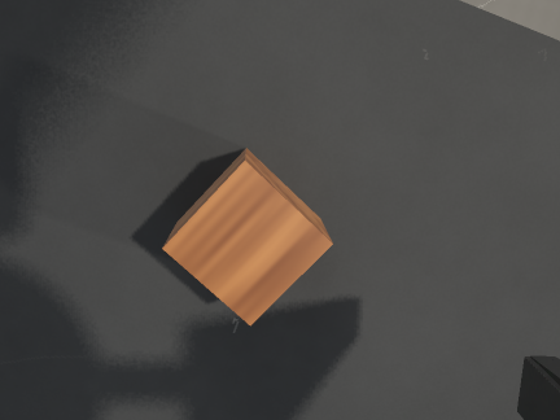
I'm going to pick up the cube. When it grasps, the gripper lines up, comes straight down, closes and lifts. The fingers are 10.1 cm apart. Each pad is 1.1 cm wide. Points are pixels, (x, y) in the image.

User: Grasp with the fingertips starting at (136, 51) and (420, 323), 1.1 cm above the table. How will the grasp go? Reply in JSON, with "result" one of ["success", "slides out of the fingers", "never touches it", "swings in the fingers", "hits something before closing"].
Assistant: {"result": "success"}
